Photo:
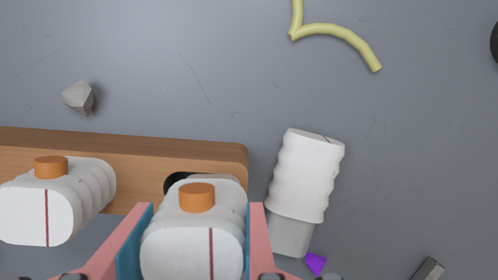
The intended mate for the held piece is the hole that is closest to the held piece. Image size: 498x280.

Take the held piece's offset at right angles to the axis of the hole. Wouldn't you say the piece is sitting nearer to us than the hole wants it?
Yes

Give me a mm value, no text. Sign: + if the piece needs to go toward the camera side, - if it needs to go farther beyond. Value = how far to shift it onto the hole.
-5.0

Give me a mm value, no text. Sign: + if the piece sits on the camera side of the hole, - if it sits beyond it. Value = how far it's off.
5.0

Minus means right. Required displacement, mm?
7.6 mm

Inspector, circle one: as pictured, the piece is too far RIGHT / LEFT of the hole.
Right

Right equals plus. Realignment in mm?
-7.6 mm

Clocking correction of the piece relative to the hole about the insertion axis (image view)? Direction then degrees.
CW 4 deg

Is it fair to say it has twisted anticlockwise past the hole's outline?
Yes
